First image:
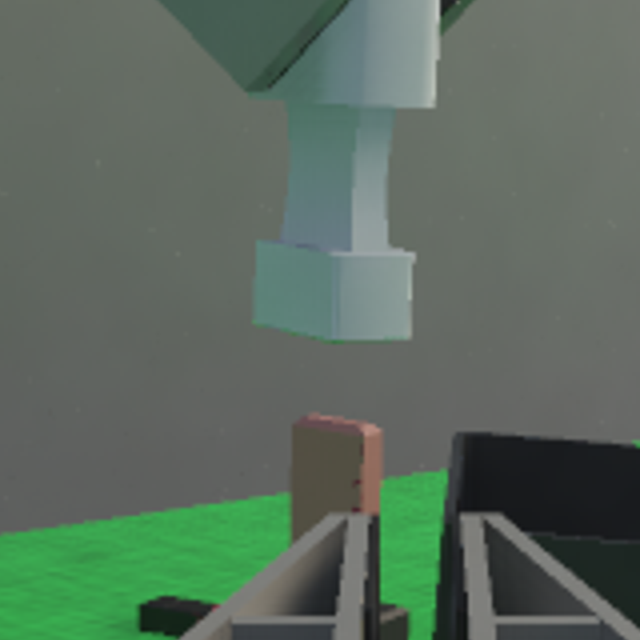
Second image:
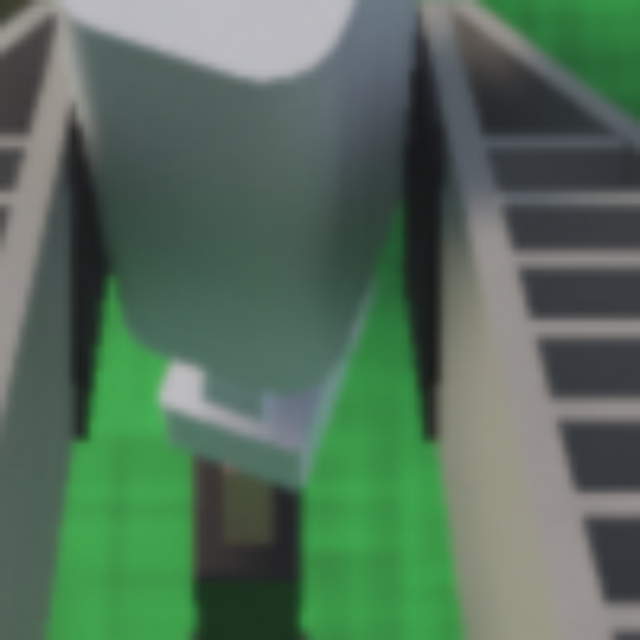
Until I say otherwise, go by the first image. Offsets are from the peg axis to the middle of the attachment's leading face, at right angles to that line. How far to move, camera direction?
1.5 mm away from the camera.

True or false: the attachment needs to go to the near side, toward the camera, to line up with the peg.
False

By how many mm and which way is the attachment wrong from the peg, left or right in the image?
1.1 mm left

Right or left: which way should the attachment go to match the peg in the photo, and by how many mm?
Right, 1.1 mm

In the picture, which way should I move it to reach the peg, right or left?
right
